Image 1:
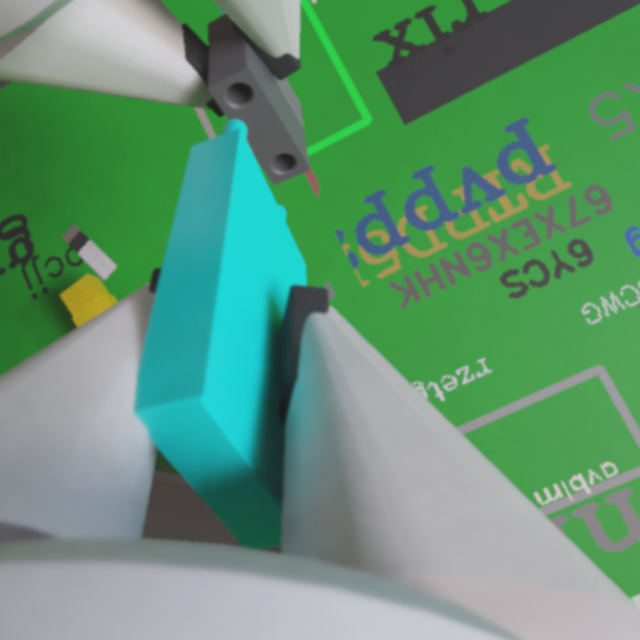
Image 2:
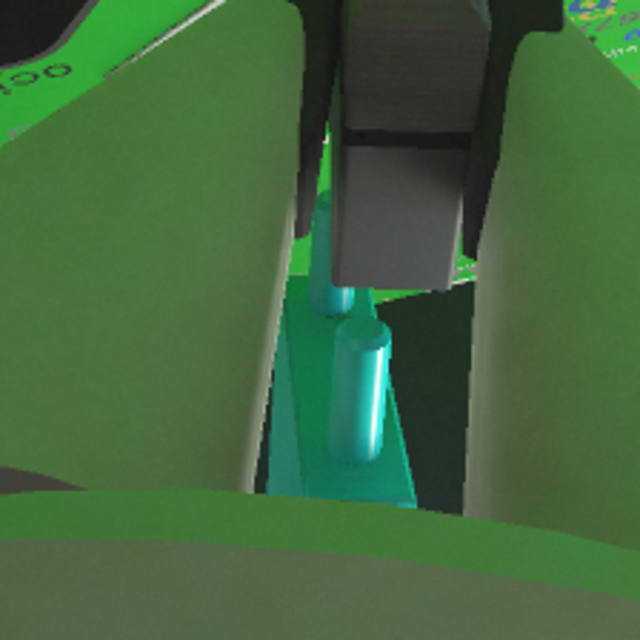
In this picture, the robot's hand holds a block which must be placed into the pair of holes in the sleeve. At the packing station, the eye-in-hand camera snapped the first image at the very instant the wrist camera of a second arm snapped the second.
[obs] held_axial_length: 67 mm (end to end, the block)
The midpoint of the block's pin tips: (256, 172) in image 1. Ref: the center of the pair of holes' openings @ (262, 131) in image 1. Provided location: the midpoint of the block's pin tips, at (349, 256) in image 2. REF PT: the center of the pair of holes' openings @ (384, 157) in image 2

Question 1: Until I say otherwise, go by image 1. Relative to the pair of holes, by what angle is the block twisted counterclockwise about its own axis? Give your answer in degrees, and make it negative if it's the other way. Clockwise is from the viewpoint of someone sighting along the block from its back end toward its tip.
-5

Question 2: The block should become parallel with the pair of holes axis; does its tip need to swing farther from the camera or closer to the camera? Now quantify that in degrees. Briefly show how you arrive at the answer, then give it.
If it were straight, the block would be seen about 42° from end-on
It's seen about 32° from end-on
Its back end leans 42 - 32 = 10° closer to the camera, so its tip points farther from the camera
Final answer: Closer, 10°

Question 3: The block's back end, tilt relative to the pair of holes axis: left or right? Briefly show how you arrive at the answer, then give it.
Tip at (256, 172)
50 mm back along its center line: (237, 372)
If it were straight, that would be at (274, 408)
The difference has a component of 32.1 px left
At about 7.26 px/mm, that's 32.1 / 7.26 = 4.4 mm
Its back end leans asin(4.4 / 50) = 5° that way, so its tip points right
Final answer: Left

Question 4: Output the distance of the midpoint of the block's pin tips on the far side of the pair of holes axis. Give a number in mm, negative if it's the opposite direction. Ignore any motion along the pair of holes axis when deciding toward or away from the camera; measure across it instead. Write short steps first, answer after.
Image 1: tip at (256, 172), pair of holes at (262, 131)
Image 2: tip at (349, 256), pair of holes at (384, 157)
Let g be the gap along the axis, d the offset away from image 1's camera, and s the offset to the right in image 1
s ≈ -1.9 mm
In image 1 it looks 7.3 mm out along the axis: 0.62 g + 0.79 d + 0.01 s = 7.3
In image 2 it looks 8.5 mm out along the axis: 0.76 g - 0.56 d - 0.32 s = 8.5
Solving: g = 10.9 mm, d = 0.7 mm
Final answer: 0.7

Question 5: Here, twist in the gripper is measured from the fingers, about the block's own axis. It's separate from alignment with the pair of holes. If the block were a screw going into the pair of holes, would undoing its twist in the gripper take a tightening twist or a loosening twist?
It would take a tightening twist of 30 degrees.

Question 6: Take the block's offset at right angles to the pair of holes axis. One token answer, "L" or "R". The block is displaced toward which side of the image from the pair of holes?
L
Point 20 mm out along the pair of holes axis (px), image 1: (269, 202)
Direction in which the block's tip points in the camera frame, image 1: [0.08, -0.67, 0.73]
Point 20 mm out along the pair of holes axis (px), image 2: (366, 331)
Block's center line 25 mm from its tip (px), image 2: (331, 490)
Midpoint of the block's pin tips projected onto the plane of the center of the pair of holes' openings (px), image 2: (358, 157)
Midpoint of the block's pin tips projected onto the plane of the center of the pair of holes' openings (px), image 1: (253, 135)

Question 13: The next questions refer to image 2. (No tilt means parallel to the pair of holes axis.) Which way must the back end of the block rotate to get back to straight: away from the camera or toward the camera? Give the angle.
Away from the camera, 12°

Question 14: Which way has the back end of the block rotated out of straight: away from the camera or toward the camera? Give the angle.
Toward the camera, 12°
